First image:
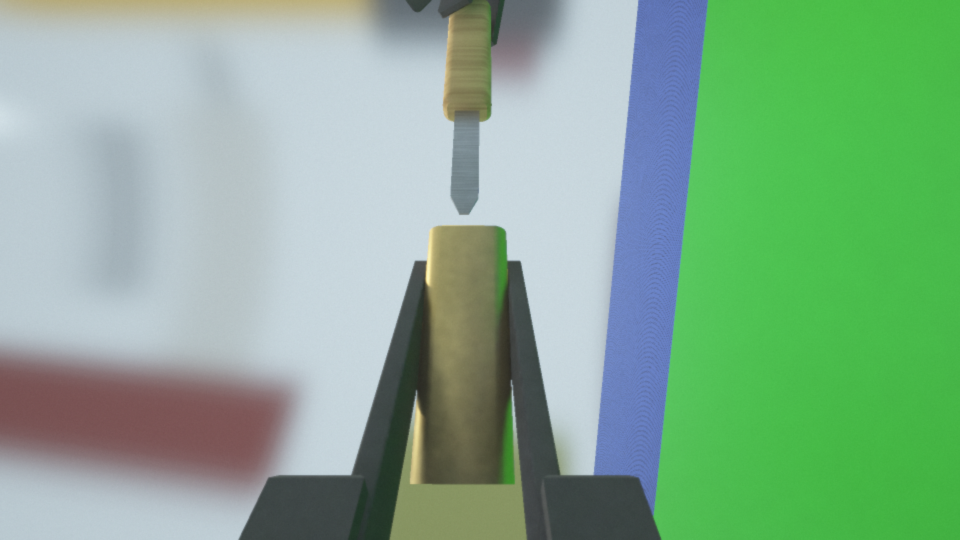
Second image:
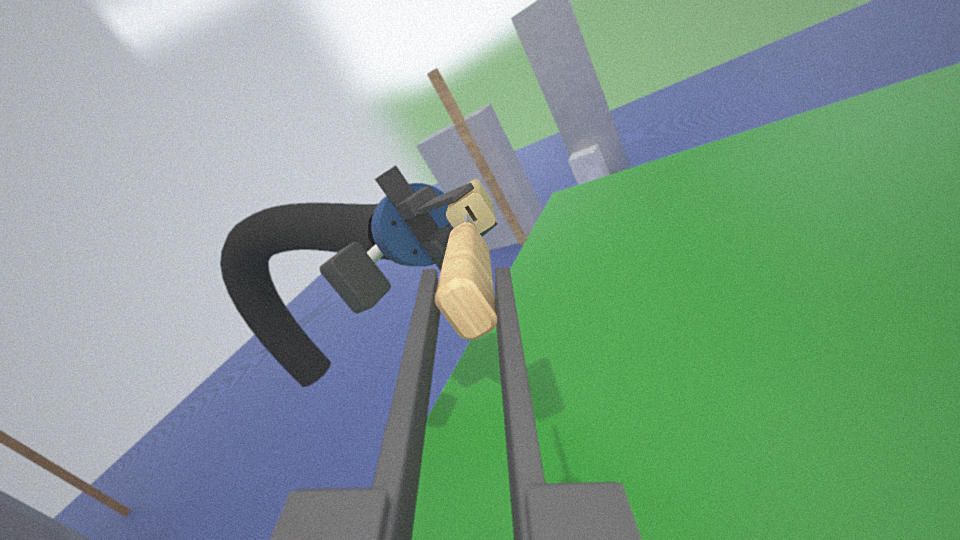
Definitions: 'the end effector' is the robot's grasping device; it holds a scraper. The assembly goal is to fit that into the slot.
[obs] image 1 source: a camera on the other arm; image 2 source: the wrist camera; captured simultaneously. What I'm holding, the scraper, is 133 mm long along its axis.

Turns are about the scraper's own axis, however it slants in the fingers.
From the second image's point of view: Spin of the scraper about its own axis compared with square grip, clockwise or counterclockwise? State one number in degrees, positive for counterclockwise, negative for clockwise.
31

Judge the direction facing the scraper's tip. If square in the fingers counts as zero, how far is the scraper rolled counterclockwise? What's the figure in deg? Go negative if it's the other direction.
-31

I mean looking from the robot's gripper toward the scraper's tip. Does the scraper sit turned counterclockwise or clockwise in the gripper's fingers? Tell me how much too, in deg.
Counterclockwise, 31°

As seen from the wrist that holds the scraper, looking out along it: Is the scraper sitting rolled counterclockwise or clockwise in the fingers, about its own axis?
Counterclockwise
